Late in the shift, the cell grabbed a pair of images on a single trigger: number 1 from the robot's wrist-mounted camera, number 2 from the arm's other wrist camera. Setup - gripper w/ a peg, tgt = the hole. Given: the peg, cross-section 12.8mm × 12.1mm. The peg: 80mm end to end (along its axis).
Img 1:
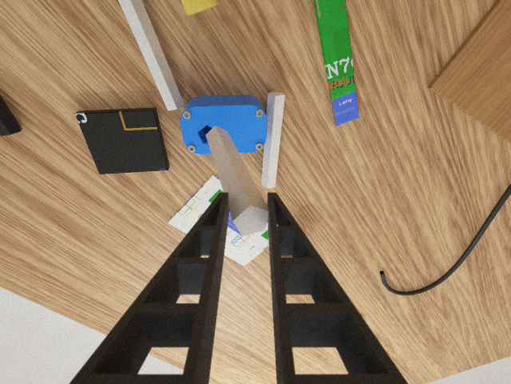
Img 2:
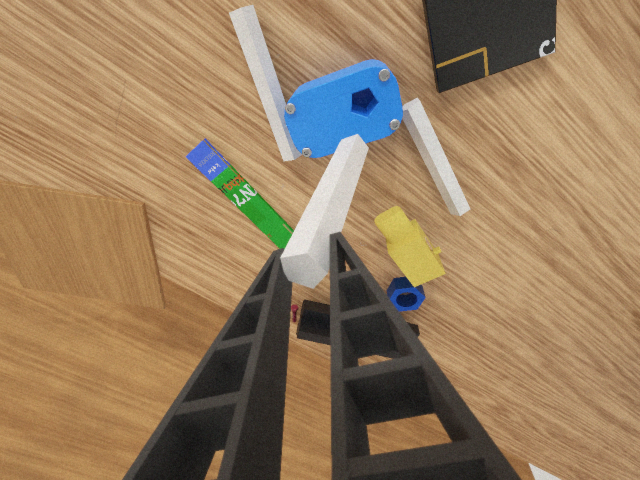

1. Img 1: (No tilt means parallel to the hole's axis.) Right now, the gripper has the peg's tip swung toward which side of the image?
Left

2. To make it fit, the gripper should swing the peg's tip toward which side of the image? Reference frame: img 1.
Right

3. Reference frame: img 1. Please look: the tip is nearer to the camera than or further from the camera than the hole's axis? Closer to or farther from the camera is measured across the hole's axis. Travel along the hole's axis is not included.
nearer

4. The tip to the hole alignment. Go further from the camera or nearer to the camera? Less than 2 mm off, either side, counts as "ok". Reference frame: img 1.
further

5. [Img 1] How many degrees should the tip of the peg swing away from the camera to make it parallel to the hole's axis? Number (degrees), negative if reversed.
-3.0

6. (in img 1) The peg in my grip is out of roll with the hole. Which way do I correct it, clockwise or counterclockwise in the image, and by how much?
Clockwise, by 4.6°.
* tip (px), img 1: (217, 136)
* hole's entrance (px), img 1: (208, 135)
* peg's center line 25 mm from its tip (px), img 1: (224, 153)
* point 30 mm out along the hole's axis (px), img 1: (204, 153)
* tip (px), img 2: (353, 147)
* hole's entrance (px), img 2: (363, 103)
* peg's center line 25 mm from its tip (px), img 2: (343, 173)
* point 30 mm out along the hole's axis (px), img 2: (366, 119)
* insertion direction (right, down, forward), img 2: [0.08, -0.57, 0.82]
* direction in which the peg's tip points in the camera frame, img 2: [0.25, -0.61, 0.75]
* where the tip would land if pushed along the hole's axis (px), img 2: (353, 128)
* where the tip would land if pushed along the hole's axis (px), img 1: (219, 120)
